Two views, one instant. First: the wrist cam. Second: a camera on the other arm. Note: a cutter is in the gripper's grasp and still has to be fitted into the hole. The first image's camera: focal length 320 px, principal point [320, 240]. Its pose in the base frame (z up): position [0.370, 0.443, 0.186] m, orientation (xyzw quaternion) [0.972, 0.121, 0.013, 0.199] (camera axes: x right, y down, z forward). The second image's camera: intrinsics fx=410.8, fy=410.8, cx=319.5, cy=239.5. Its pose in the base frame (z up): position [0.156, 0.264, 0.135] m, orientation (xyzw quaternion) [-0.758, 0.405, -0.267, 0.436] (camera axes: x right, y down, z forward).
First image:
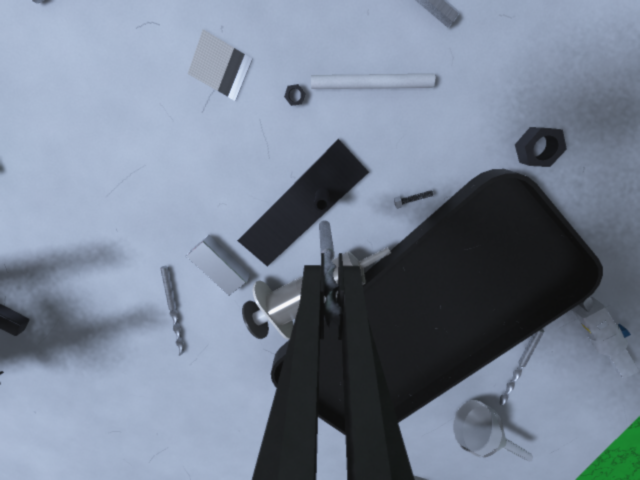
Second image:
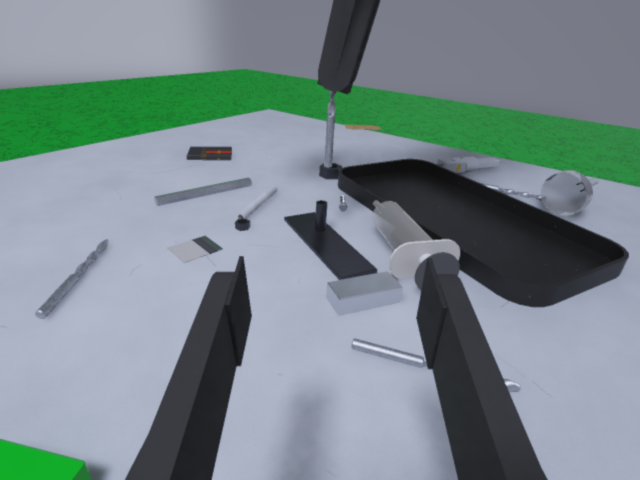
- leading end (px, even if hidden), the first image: [324, 225]
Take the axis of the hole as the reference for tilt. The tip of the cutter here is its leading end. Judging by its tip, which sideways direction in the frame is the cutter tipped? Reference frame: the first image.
Left
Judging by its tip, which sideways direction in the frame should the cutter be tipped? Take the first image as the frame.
Right
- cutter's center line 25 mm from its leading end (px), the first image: [326, 247]
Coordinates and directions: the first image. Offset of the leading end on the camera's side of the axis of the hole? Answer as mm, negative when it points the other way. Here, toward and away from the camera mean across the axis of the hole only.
-2.1
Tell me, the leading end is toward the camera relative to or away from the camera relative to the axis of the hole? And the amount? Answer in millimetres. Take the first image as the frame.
2.1 mm away
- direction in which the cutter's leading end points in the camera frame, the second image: [-0.05, 0.90, 0.44]
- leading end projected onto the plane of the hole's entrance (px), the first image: [325, 208]
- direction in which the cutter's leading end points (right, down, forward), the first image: [-0.02, -0.38, 0.93]
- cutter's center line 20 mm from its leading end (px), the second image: [329, 136]
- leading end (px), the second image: [327, 166]
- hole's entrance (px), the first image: [321, 204]
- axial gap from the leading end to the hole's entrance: 25.0 mm
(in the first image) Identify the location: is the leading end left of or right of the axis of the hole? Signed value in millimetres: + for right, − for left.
1.8
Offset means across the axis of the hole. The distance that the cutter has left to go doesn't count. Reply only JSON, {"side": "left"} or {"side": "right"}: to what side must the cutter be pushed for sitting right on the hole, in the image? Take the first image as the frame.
{"side": "left"}
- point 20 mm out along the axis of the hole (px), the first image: [321, 217]
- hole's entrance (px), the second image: [321, 202]
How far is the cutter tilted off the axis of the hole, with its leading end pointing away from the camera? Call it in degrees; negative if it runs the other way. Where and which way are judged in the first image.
1
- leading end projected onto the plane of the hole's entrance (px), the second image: [325, 202]
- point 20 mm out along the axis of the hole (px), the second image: [323, 174]
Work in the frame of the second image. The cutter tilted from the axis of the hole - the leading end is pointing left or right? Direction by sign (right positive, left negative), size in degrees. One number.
0
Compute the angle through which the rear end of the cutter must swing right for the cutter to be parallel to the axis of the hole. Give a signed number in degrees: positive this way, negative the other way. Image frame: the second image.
0
